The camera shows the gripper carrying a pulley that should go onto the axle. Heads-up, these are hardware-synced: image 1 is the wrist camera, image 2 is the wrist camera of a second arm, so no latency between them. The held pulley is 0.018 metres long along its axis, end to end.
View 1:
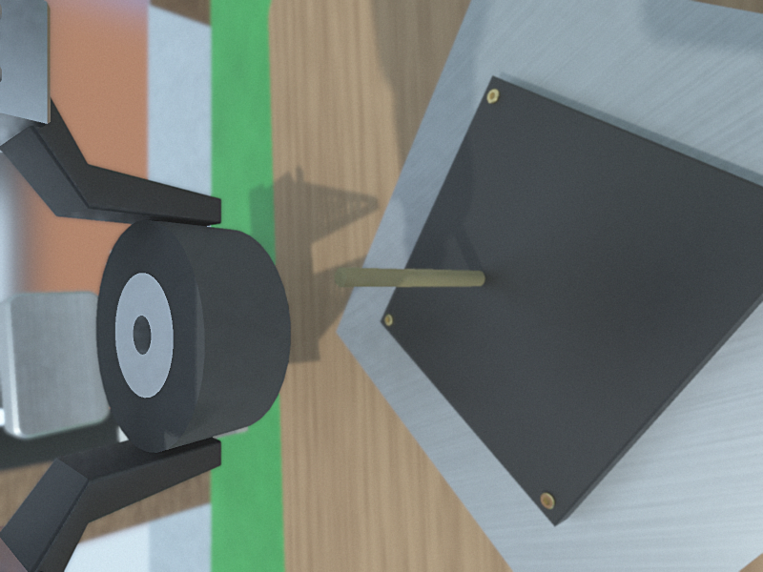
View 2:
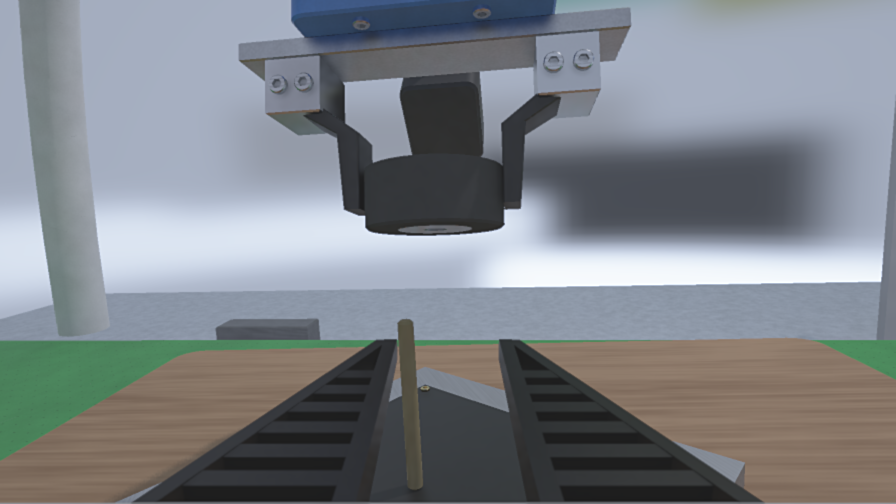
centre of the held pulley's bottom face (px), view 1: (228, 327)
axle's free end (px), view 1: (338, 277)
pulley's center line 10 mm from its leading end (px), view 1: (183, 331)
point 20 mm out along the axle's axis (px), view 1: (264, 276)
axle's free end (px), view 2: (405, 320)
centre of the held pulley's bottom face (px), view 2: (435, 229)
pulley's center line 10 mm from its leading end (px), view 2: (434, 197)
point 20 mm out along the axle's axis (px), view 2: (401, 257)
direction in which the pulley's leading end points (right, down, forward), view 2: [0.03, 1.00, -0.06]
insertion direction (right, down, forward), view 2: [0.05, 0.99, 0.15]
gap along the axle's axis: 28 mm
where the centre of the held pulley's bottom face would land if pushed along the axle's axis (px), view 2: (439, 320)
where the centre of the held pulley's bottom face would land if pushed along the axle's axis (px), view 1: (338, 320)
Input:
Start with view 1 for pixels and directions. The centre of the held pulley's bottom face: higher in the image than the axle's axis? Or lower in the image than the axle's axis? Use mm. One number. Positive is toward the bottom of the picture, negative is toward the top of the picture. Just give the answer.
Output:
11
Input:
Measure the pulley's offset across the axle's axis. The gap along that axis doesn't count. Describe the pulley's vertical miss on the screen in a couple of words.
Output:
Too far down
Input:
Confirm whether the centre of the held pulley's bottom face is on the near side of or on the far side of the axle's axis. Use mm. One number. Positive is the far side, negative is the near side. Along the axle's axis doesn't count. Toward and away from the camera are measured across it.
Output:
0
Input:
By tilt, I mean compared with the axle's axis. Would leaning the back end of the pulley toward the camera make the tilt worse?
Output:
Yes
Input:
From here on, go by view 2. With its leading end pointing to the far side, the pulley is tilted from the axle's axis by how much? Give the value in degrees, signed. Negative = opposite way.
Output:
-12
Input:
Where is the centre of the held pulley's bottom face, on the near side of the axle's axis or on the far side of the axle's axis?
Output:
near side
